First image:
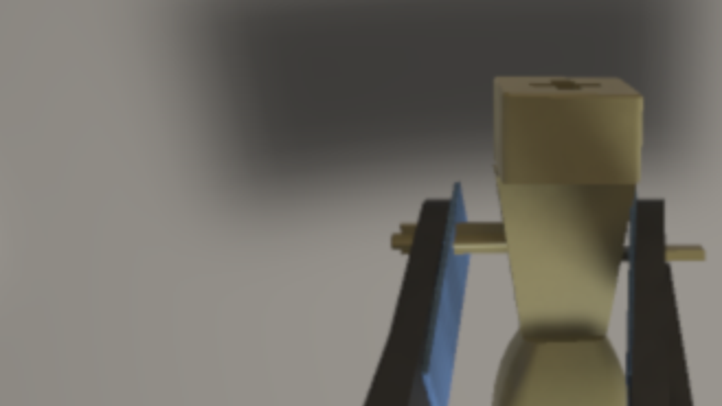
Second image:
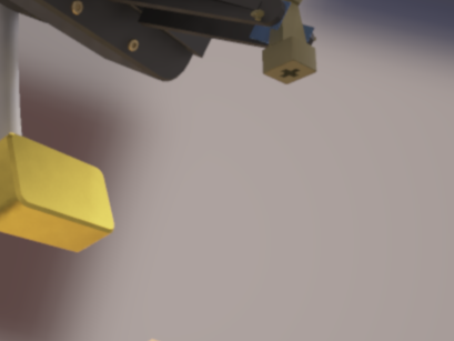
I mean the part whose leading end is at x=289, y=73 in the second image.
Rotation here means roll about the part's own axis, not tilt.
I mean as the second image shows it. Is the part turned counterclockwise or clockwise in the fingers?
counterclockwise

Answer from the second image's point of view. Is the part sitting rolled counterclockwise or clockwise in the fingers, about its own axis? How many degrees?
12° counterclockwise

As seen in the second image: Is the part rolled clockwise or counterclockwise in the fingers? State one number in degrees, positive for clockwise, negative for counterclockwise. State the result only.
-12

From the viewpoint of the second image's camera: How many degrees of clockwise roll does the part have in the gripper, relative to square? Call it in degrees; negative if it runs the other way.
-12
